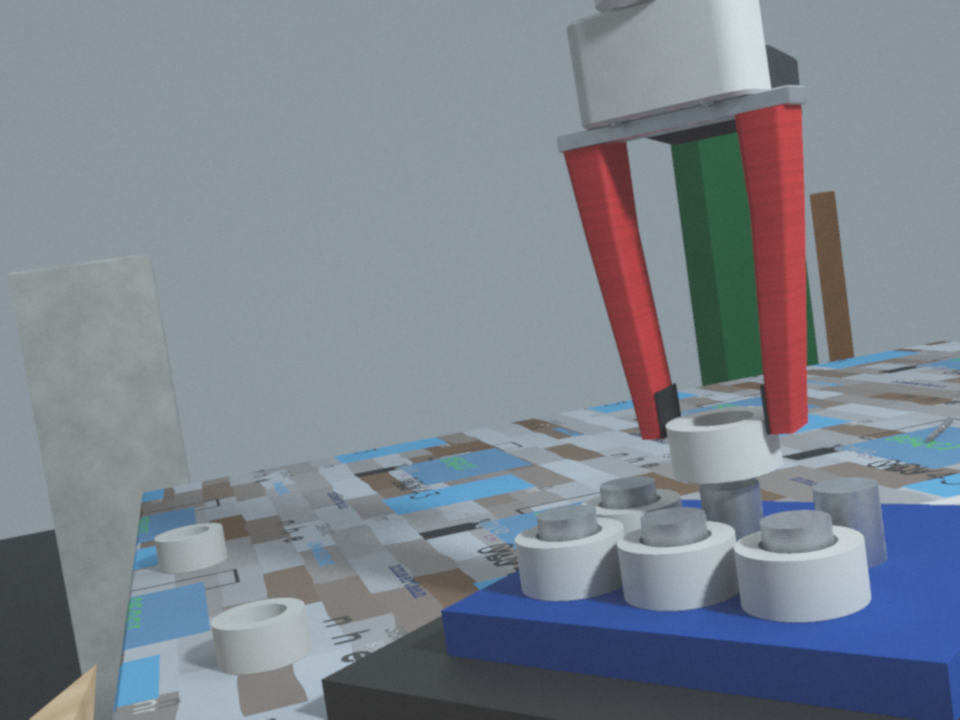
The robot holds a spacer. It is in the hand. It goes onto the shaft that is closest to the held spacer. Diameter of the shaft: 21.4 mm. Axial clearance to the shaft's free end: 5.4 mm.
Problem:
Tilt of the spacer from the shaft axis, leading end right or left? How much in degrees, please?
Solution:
Right, 1°
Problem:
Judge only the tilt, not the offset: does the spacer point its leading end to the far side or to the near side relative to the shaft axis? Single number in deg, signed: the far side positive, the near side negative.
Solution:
1
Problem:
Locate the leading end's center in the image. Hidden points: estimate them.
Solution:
[727, 469]
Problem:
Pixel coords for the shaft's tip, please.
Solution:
[728, 483]
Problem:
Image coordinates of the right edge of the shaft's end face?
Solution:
[758, 480]
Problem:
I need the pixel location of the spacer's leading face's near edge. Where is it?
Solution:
[729, 482]
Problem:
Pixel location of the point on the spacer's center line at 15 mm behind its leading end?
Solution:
[721, 428]
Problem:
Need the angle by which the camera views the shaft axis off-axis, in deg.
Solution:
77°
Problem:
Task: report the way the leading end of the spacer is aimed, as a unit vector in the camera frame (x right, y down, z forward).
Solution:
[0.17, 0.98, 0.11]
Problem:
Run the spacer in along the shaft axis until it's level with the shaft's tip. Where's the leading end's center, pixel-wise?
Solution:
[729, 483]
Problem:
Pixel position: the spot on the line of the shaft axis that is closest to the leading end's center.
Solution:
[726, 469]
